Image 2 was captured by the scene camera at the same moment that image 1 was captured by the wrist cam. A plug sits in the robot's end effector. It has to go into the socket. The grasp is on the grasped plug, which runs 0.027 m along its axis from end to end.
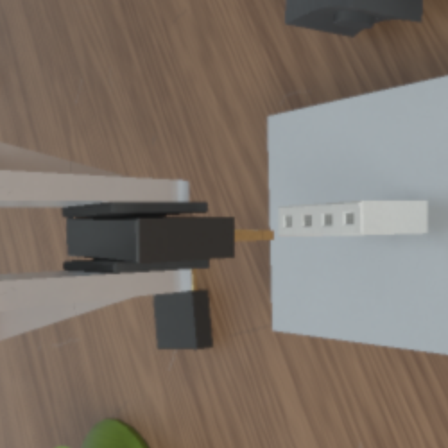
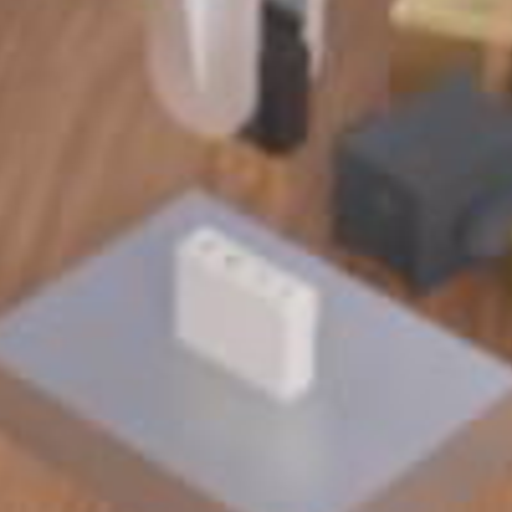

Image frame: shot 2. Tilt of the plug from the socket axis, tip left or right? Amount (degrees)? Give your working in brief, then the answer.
Tip at (236, 174)
10 mm back along its center line: (237, 118)
If it were straight, that would be at (236, 117)
The difference has a component of 0.2 px right
At about 7.26 px/mm, that's 0.2 / 7.26 = 0.0 mm
Its back end leans asin(0.0 / 10) = 0° that way
Answer: 0°

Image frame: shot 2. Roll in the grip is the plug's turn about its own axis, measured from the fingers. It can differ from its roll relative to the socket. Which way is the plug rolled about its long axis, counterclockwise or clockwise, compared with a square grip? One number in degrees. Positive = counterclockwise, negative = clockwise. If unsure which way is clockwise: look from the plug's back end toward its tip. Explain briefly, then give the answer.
Across its tip, its midline runs from (193, 147) to (279, 201)
Square in the fingers, that would run from (191, 148) to (281, 200)
So it's rolled about 3° clockwise
Answer: -3

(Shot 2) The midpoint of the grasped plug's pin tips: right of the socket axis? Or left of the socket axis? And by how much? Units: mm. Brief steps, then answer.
Tip at (236, 174), socket at (245, 266)
Gap along the axis ≈ 17.9 mm
Pushed straight in, it lands at (234, 272)
Its miss has a component of 10.3 px left
Scale that way ≈ 7.02 px/mm
Offset = 10.3 / 7.02 = 1.5 mm
Answer: Left, 1.5 mm

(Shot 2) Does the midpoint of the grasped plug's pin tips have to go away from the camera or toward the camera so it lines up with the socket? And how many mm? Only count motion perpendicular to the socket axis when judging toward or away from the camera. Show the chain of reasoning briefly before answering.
Shot 2: tip at (236, 174), socket at (245, 266)
Shot 1: tip at (240, 233), socket at (316, 219)
Let g be the gap along the axis, d the offset away from shot 2's camera, and s the offset to the right in shot 2
s ≈ -1.5 mm
In shot 2 it looks 12.8 mm out along the axis: 0.77 g + 0.64 d = 12.8
In shot 1 it looks 2.1 mm across the axis (down is positive): -0.74 d - 0.68 s = 2.1
Solving: g = 17.8 mm, d = -1.5 mm
Answer: Away, 1.5 mm
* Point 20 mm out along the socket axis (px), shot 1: (230, 220)
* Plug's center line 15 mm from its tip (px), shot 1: (166, 236)
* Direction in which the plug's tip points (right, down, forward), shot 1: [0.82, -0.04, 0.58]
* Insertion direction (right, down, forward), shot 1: [0.82, -0.03, 0.57]
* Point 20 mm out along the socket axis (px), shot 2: (246, 155)
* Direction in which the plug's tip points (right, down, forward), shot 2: [0.04, 0.77, 0.64]
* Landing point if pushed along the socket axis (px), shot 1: (316, 231)
